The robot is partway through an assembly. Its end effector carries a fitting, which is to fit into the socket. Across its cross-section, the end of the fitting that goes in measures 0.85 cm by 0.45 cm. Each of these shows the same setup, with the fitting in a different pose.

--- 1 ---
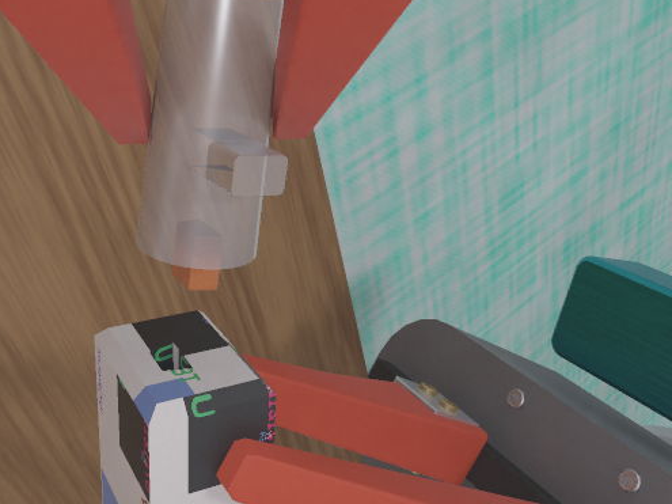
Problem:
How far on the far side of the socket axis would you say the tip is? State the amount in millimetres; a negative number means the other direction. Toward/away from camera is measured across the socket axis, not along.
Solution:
2
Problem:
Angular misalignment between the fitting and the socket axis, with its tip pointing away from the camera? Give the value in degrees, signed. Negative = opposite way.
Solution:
-2
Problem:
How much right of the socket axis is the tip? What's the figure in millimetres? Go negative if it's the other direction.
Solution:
4
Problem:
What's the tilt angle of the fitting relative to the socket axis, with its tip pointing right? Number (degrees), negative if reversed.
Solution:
-6
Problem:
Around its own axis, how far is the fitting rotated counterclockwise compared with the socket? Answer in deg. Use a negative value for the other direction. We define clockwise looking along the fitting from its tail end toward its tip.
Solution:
4

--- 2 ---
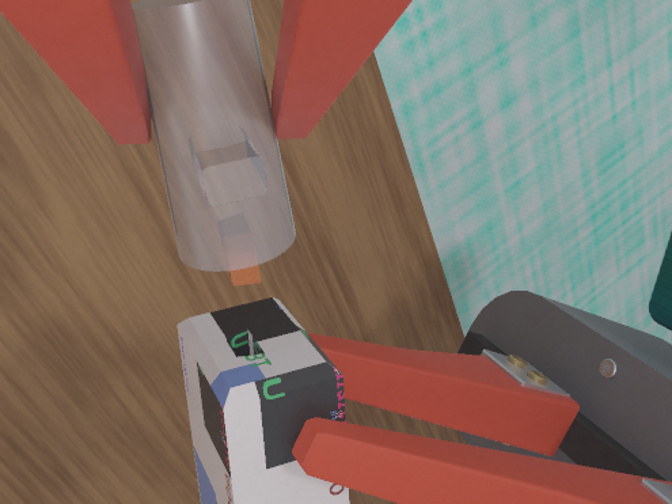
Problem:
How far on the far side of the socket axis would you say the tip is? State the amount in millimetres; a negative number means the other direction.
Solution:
-4
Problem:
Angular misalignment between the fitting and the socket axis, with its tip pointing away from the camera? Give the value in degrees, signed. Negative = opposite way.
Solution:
1
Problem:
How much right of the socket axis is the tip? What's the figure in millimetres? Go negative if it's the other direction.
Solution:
1
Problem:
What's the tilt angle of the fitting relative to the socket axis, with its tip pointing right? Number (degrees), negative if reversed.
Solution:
5
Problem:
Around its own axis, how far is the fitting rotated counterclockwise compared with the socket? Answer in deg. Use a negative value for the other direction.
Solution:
-9
